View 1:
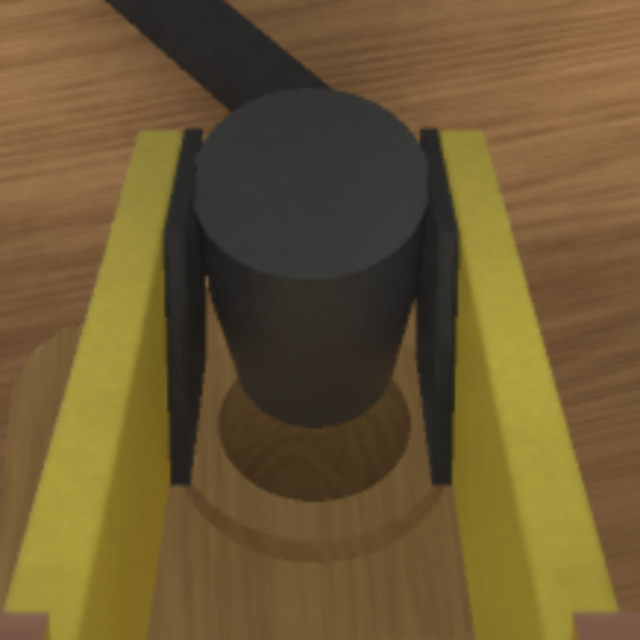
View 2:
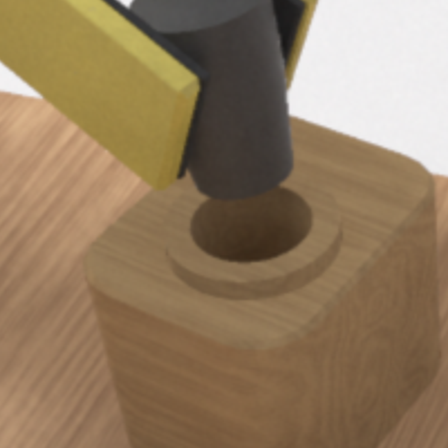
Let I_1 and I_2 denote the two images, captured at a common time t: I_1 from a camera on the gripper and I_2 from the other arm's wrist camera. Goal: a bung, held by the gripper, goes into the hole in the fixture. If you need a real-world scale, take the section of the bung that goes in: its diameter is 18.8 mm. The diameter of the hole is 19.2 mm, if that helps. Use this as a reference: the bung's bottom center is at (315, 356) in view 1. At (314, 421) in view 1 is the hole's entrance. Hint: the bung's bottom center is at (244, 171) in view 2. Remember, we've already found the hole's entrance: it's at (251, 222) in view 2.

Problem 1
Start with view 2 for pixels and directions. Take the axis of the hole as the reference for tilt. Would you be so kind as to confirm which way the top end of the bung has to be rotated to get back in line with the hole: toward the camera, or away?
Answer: Toward
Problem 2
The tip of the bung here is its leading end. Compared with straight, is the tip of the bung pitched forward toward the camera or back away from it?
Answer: The tip is pitched forward toward the camera.
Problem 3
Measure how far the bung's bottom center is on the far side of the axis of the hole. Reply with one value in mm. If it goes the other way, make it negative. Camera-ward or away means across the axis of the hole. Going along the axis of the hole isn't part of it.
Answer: -0.1
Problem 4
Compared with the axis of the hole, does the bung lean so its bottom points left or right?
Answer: Right
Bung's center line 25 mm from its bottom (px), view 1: (310, 202)
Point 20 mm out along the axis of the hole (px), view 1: (314, 285)
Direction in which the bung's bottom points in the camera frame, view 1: [0.02, 0.64, 0.77]
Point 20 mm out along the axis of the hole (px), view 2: (235, 115)
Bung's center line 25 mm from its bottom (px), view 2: (203, 18)
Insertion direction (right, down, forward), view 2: [0.03, 0.67, 0.74]
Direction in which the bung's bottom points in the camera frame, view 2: [0.15, 0.73, 0.66]
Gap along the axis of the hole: 9.8 mm
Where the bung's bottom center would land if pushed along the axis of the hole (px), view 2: (251, 222)
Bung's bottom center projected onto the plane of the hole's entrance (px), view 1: (314, 420)
